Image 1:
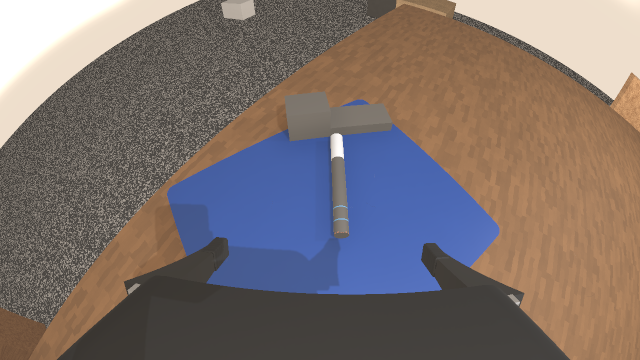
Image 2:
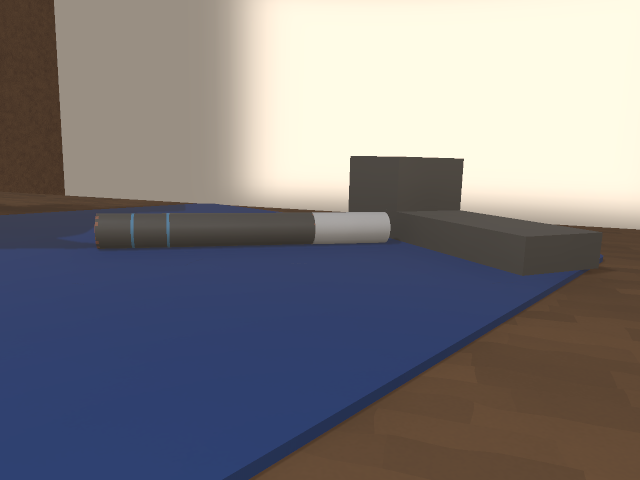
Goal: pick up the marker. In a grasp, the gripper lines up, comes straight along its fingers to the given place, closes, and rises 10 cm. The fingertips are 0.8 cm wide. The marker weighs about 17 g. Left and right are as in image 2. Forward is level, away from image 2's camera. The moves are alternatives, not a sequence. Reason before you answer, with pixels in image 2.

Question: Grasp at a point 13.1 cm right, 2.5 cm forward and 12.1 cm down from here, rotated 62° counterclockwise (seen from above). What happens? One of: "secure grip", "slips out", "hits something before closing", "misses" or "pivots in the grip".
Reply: Open fingertips: [157, 213] and [347, 224]
Their height above the table: 1.2 cm
Way in: clear.
The fingers overlap it by 0.9 cm from their tips.
They meet a corner or a slope.
That's too steep for friction to hold.
Answer: slips out

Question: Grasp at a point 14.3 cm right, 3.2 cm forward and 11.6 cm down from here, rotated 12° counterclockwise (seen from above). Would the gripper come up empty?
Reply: Open fingertips: [243, 200] and [313, 221]
Their height above the table: 1.7 cm
Way in: clear.
The fingers overlap it by 0.3 cm from their tips.
They meet a corner or a slope.
That's too steep for friction to hold.
Answer: Yes

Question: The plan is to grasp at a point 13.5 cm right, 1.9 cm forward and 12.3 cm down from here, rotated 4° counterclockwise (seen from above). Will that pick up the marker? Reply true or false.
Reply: Open fingertips: [238, 214] and [278, 243]
Their height above the table: 1.0 cm
Way in: clear.
The fingers overlap it by 1.3 cm from their tips.
Width at the pads: 1.5 cm
Once gripped, the pads press on it head-on.
Weight: about 17 g
Center of mass: [253, 229]
The pads can hold that.
Answer: true

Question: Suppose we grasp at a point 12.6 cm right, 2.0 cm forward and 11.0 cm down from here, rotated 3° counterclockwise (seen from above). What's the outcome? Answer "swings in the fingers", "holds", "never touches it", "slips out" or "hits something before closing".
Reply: Open fingertips: [224, 190] and [252, 207]
Their height above the table: 2.4 cm
Way in: clear.
Between the pads: nothing. They close 0.7 cm to the side of it.
Answer: never touches it

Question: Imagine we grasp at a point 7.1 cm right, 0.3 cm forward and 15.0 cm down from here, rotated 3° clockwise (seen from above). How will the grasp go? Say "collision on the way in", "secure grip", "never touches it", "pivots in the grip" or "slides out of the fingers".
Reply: Open fingertips: [130, 260] and [80, 317]
Their height above the table: -1.6 cm
Way in: a finger hits the table at [87, 230].
Answer: collision on the way in
